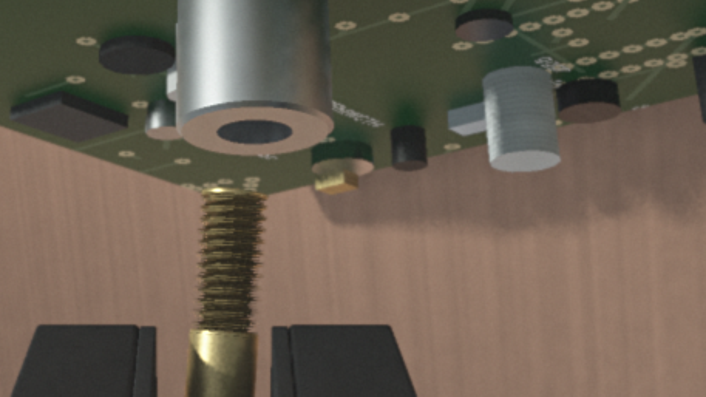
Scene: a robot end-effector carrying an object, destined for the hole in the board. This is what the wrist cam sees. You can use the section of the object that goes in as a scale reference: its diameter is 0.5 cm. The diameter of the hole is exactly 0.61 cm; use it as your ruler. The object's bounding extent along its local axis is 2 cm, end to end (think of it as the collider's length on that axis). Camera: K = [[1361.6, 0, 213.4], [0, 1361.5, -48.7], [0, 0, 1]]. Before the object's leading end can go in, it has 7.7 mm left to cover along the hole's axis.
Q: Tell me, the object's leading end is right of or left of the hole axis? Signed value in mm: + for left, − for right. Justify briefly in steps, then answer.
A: Leading end at (235,192), hole at (254,132)
Gap along the axis ≈ 7.7 mm
Pushed straight in, it lands at (234,91)
Its miss has a component of 19.8 px left
Scale that way ≈ 13.0 px/mm
Offset = 19.8 / 13.0 = 1.5 mm
Answer: +1.5
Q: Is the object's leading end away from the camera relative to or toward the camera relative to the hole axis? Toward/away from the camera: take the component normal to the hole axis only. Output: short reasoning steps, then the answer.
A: Leading end at (235,192), hole at (254,132)
Gap along the axis ≈ 7.7 mm
Pushed straight in, it lands at (234,91)
Its miss has a component of 41.3 px toward the camera
Scale that way ≈ 4.39 px/mm
Offset = 41.3 / 4.39 = 9.4 mm
Answer: Toward
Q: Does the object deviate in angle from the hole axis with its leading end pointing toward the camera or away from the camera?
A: Toward
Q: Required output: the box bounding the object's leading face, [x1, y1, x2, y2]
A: [201, 187, 268, 196]
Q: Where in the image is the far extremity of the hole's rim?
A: (254,144)
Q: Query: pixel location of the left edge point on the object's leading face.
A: (201,189)
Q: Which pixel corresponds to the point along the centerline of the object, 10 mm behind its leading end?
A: (224,337)
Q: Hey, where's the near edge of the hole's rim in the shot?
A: (254,119)
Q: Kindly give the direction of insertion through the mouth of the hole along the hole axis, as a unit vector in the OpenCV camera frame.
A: [0.00, -0.90, 0.44]
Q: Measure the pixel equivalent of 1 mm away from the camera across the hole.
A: 4.1
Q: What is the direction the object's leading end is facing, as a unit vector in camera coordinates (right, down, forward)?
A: [0.08, -0.96, 0.28]
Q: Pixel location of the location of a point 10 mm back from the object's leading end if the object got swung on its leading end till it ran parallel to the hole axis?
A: (236,335)
